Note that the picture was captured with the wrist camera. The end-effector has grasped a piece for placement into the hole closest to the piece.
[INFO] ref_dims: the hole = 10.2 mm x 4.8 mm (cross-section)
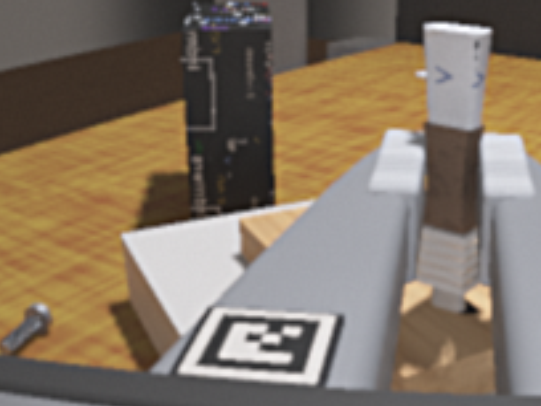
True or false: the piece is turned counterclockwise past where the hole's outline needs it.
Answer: True

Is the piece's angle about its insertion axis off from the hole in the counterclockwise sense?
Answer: Yes.

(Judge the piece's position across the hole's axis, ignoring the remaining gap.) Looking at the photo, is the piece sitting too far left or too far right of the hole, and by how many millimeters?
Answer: Too far left, 3.1 mm

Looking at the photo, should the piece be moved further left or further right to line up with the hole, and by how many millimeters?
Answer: Further right, 3.1 mm

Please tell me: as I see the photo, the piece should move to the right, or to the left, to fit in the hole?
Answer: To the right

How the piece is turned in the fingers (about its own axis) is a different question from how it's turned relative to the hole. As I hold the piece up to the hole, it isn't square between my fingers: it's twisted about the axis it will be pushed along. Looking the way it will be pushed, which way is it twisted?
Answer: Clockwise

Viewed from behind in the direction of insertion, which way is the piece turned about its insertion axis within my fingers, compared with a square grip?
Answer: Clockwise

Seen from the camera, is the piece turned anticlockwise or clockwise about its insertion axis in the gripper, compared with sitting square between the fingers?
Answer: Clockwise
